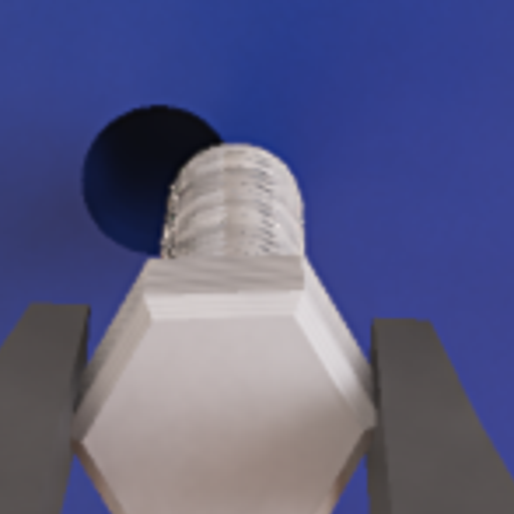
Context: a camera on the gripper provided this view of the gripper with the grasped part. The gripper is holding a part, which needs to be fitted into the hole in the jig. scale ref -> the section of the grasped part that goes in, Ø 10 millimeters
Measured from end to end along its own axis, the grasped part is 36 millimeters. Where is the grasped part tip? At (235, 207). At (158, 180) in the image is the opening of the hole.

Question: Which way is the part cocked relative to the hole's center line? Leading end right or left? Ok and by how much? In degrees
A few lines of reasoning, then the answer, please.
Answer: Leading end at (235, 207)
30 mm back along its center line: (226, 387)
If it were straight, that would be at (202, 388)
The difference has a component of 23.2 px right
At about 16.92 px/mm, that's 23.2 / 16.92 = 1.4 mm
Its tail end leans asin(1.4 / 30) = 3° that way, so its leading end points left
=> left, 3°
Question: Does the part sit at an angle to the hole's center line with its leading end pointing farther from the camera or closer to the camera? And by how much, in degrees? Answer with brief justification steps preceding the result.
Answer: If it were straight, the part would be seen about 20° from end-on
It's seen about 20° from end-on
Its tail end leans 20 - 20 = 0°
=> 0°
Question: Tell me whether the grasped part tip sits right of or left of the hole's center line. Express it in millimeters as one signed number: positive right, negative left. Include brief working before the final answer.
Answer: Leading end at (235, 207), hole at (158, 180)
Gap along the axis ≈ 4.0 mm
Pushed straight in, it lands at (238, 188)
Its miss has a component of 80.2 px right
Scale that way ≈ 13.33 px/mm
Offset = 80.2 / 13.33 = 6.0 mm
=> 6.0
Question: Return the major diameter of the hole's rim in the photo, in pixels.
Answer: 153 px
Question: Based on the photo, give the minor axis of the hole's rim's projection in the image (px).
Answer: 148 px
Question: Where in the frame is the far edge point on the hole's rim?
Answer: (140, 253)
